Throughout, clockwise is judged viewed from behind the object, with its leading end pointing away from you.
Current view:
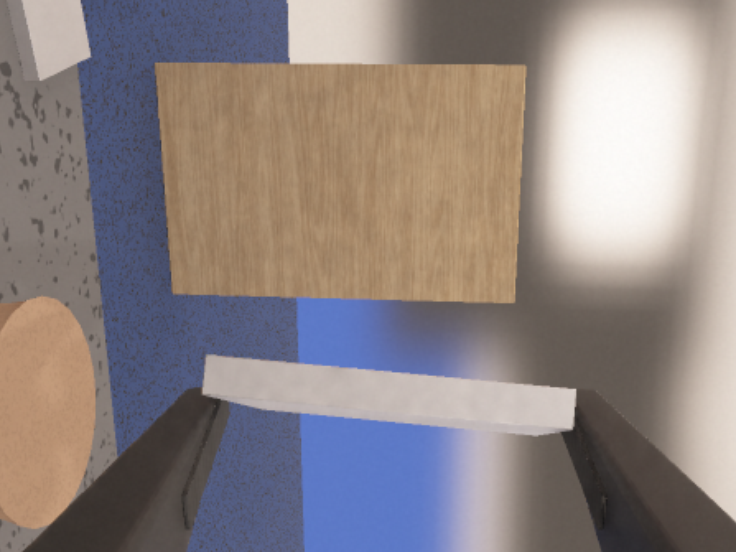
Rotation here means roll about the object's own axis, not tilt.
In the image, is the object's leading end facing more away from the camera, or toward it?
away
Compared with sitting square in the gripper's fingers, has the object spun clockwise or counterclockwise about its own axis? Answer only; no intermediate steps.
clockwise
